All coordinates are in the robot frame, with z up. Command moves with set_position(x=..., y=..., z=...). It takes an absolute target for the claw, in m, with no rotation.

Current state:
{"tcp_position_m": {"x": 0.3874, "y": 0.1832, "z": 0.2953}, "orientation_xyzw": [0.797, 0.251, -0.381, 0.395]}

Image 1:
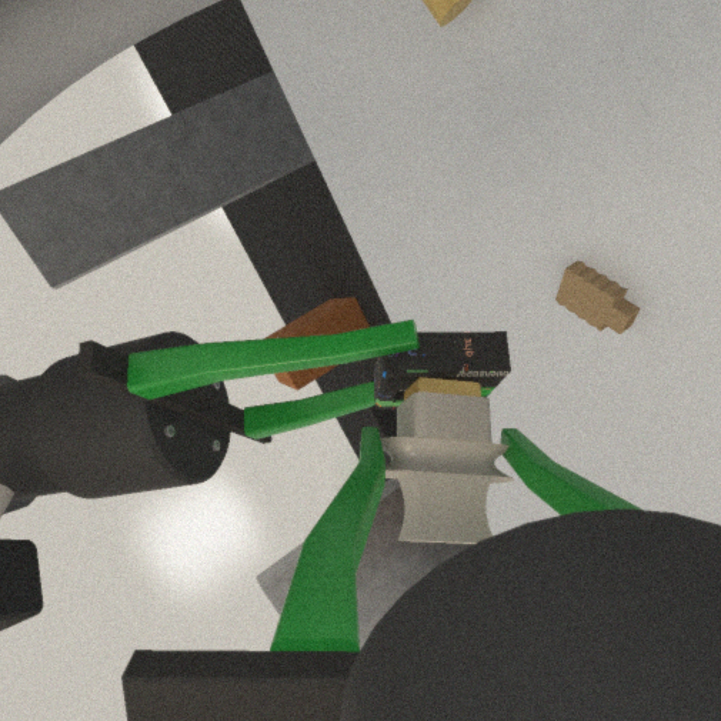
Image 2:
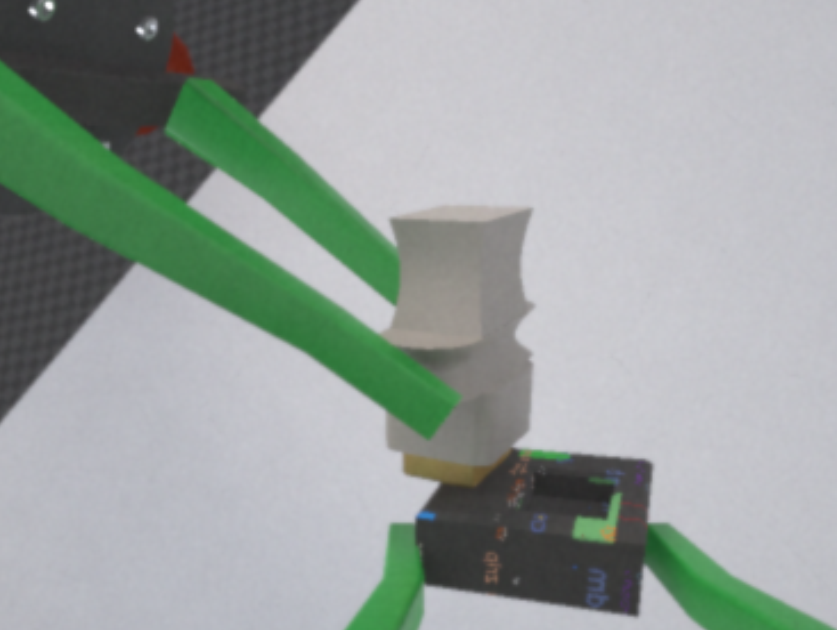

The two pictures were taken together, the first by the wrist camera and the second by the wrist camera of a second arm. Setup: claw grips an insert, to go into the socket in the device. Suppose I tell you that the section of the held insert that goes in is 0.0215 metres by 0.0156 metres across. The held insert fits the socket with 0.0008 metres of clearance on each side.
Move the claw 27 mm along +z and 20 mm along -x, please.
set_position(x=0.3674, y=0.1832, z=0.3223)
